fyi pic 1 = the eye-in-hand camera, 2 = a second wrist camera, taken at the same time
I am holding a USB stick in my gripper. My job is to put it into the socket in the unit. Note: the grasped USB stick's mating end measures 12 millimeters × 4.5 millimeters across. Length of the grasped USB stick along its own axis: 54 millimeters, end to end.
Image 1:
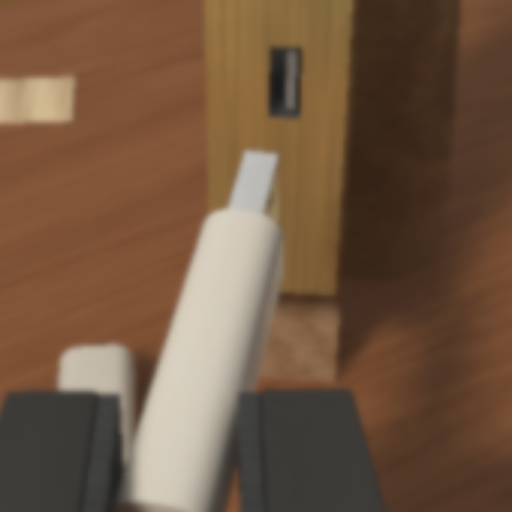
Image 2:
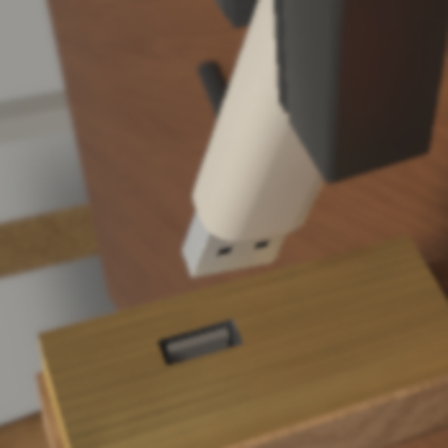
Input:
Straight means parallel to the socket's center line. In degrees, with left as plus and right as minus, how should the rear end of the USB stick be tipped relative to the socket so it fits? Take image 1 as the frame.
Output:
-6.3°

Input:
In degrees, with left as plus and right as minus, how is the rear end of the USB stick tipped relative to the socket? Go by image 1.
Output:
+6.3°

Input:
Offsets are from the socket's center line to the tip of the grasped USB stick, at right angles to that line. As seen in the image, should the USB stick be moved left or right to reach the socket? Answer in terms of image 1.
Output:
Right

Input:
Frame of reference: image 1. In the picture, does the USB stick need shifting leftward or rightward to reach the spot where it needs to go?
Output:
It needs shifting rightward.

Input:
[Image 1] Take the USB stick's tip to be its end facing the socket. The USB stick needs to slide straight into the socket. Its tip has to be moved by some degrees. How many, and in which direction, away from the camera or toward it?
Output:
8.3 degrees, away from the camera.

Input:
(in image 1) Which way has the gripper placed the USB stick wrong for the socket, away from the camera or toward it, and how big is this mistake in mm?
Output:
Away from the camera, 2.6 mm.

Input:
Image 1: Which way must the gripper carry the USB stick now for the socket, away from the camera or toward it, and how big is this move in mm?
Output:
Toward the camera, 2.6 mm.
